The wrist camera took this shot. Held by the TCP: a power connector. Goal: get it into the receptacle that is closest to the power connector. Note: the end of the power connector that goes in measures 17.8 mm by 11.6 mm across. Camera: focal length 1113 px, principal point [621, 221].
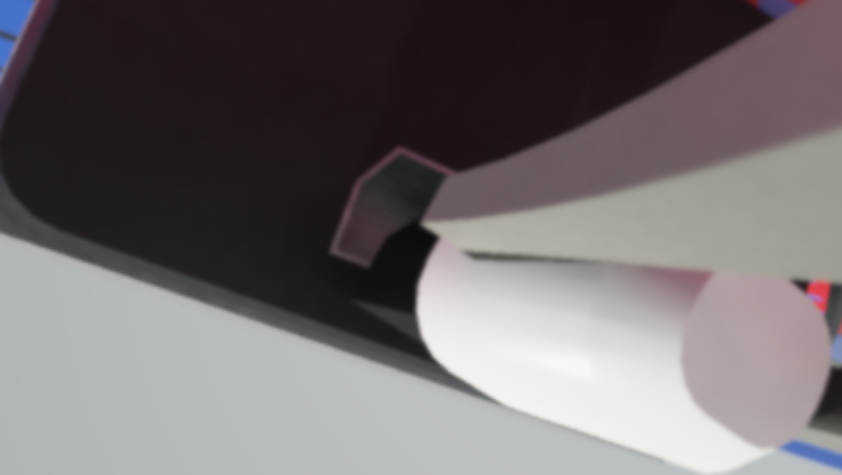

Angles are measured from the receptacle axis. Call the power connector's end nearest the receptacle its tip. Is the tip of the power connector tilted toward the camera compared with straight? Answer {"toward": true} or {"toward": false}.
{"toward": true}
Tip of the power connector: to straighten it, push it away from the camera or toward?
Away
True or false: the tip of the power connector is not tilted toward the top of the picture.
False
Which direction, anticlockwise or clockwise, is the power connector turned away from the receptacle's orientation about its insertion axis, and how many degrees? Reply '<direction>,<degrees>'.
clockwise,9.6
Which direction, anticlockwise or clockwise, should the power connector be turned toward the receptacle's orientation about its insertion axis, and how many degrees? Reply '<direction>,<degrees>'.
anticlockwise,9.6
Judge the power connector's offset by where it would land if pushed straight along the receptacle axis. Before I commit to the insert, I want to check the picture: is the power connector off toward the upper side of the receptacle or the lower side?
It's off toward the lower side in the picture.
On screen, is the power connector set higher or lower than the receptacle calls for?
lower
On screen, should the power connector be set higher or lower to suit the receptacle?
higher
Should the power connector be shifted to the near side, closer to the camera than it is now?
No
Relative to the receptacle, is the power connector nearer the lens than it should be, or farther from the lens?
Nearer
